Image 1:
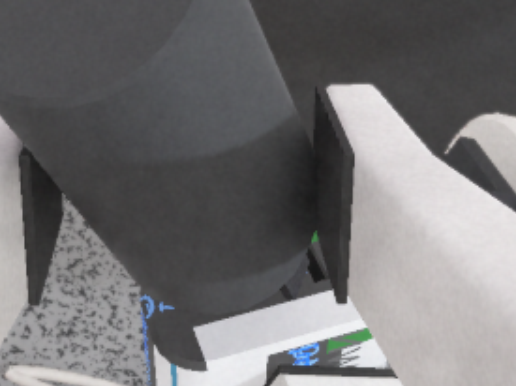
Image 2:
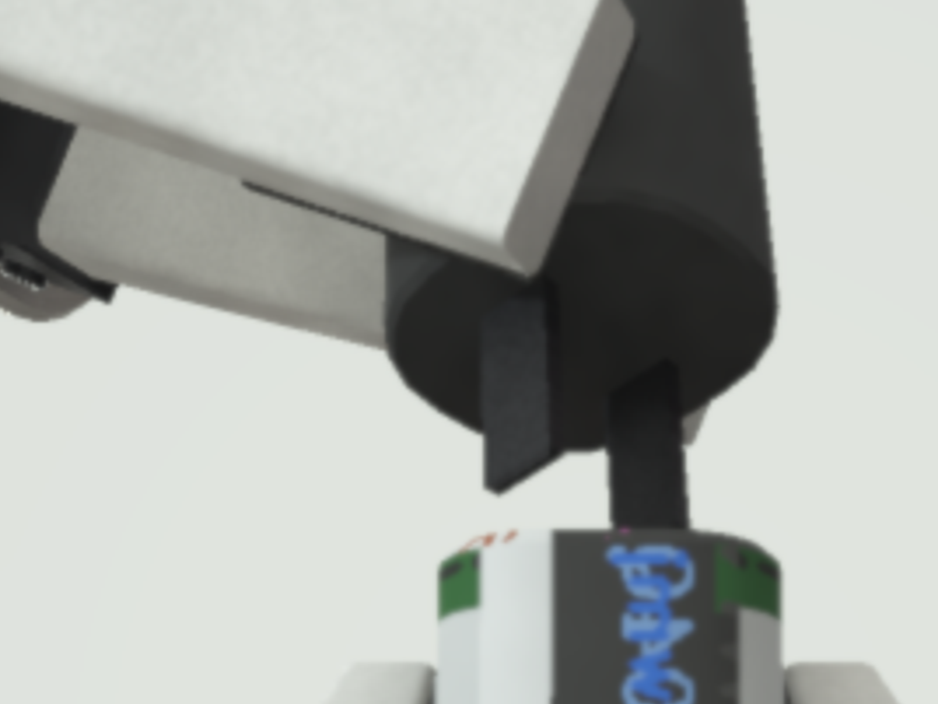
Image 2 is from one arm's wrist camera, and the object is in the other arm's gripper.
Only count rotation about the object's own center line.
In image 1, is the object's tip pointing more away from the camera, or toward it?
away

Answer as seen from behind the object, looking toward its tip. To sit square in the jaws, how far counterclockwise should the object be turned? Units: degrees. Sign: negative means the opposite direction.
24

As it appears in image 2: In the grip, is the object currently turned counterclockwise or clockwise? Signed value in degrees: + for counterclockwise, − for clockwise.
24

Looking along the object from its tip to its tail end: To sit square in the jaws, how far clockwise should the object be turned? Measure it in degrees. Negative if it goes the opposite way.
24
